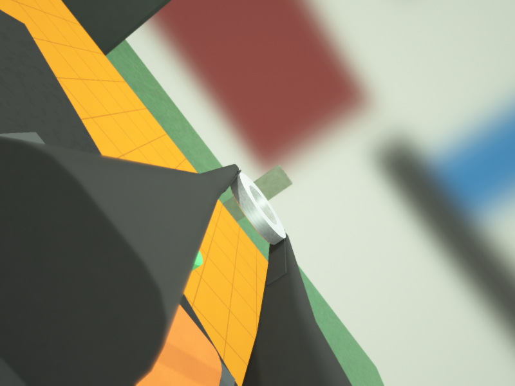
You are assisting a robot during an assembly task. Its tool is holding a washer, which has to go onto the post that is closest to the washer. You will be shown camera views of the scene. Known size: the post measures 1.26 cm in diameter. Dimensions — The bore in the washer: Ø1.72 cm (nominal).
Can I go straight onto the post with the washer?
Yes. It's lined up and straight, so push it straight on.
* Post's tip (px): [192, 251]
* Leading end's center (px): [252, 211]
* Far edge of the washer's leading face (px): [258, 207]
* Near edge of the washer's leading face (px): [245, 217]
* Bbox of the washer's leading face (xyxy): [229, 180, 275, 245]
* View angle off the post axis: 67 degrees
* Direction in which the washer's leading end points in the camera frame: [-0.81, 0.56, 0.16]
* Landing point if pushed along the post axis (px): [192, 253]
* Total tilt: 0 degrees
